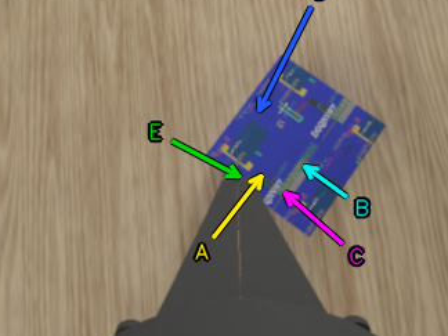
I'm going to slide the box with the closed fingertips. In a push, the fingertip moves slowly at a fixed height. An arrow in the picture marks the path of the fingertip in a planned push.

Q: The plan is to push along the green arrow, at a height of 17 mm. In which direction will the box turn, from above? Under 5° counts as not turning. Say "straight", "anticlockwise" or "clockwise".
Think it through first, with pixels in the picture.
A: The push goes from [173, 141] to [239, 176].
In the picture, it goes mostly right.
The center of mass is at [286, 147].
The push's line passes below the center of mass.
Pushing right, below the center of mass, turns it counterclockwise.
Answer: anticlockwise
